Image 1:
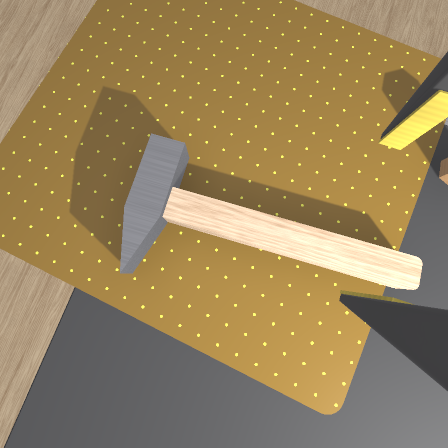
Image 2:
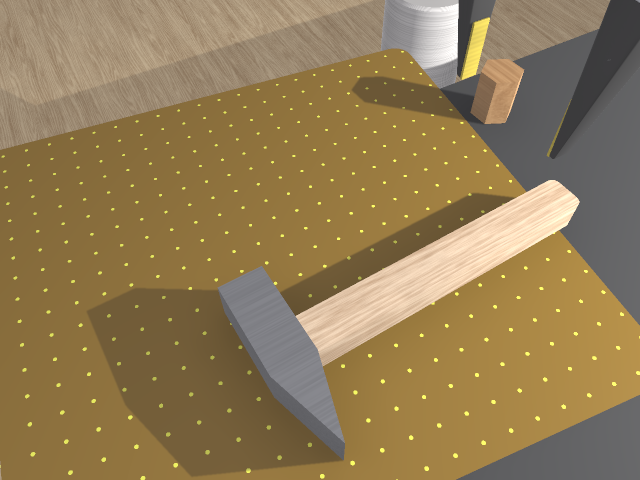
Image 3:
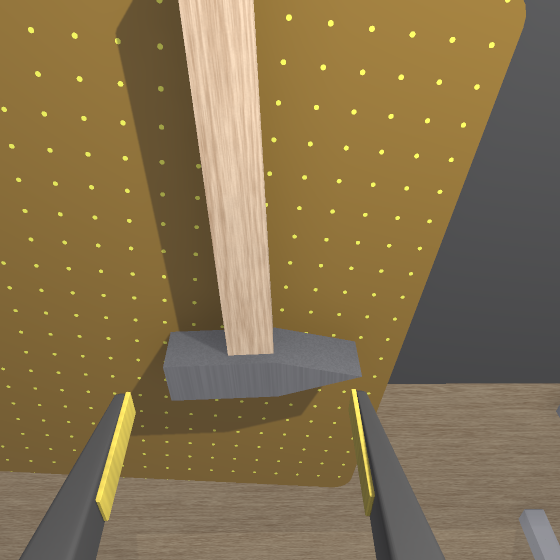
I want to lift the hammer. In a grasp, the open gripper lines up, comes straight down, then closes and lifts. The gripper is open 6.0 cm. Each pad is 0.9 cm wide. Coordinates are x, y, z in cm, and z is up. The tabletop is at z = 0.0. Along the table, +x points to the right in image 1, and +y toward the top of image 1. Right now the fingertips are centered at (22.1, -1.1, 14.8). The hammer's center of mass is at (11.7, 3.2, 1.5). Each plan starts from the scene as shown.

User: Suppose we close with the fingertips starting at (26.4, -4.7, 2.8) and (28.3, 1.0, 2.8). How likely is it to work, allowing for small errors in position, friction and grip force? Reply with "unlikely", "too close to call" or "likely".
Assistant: unlikely

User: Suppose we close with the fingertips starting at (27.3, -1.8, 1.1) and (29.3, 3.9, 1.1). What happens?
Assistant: A finger hits the hammer on the way in.
